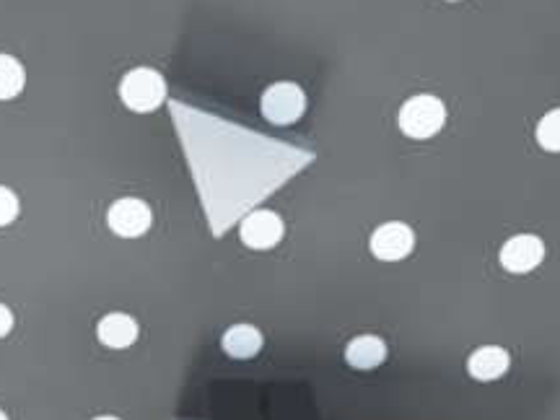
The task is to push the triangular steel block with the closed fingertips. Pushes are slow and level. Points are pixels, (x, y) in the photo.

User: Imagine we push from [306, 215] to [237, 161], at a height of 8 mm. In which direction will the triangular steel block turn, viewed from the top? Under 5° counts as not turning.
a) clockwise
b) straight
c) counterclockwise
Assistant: b
